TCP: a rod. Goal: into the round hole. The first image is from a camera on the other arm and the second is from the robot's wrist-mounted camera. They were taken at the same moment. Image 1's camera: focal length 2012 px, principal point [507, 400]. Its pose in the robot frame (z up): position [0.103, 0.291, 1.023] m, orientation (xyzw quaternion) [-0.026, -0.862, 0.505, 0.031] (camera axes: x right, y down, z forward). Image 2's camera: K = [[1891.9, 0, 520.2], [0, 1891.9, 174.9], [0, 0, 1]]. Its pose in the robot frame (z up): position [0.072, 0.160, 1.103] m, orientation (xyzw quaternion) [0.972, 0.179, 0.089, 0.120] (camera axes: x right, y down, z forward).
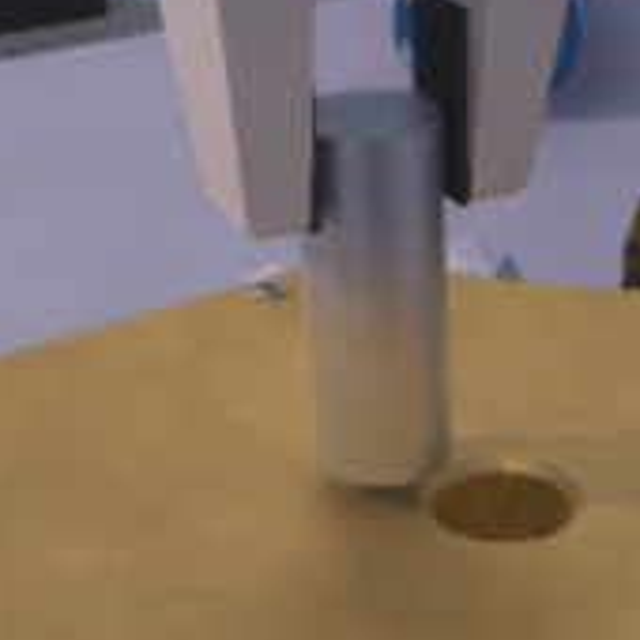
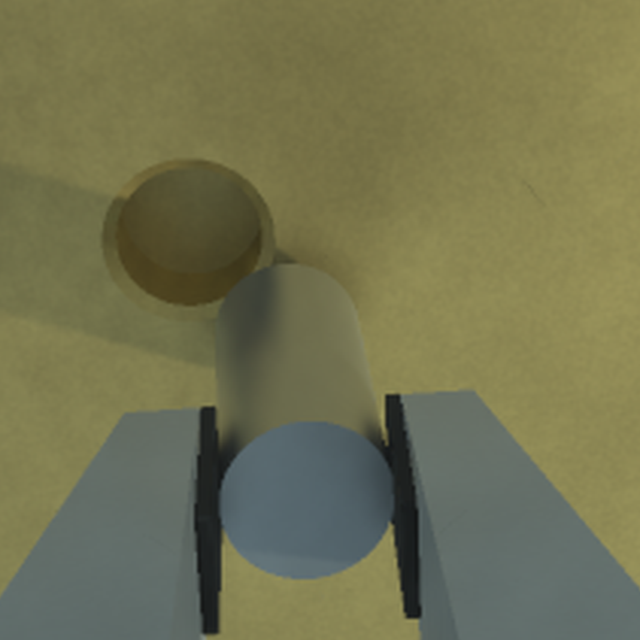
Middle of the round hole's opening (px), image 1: [502, 497]
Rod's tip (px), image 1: [384, 451]
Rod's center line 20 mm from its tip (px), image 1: [375, 291]
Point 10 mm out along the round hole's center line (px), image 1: [504, 420]
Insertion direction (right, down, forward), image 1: [-0.03, 0.87, 0.49]
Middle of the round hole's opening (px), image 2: [189, 241]
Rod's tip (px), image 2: [287, 330]
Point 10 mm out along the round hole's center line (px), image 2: [185, 269]
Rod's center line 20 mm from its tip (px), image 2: [296, 406]
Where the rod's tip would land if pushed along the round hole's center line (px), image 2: [286, 320]
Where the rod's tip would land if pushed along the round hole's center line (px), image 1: [384, 475]
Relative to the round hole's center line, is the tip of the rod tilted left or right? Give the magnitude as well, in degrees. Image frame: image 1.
3 deg right
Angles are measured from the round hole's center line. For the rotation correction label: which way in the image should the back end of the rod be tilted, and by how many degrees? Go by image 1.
Right, 3°
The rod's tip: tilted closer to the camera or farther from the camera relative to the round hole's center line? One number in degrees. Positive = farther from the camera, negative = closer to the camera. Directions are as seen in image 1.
-1
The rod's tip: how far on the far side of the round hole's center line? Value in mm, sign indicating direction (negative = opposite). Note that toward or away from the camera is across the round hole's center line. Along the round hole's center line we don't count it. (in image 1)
4
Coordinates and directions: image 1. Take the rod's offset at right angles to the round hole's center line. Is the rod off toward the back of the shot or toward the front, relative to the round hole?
Toward the back
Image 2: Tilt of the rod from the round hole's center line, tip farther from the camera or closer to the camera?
Closer
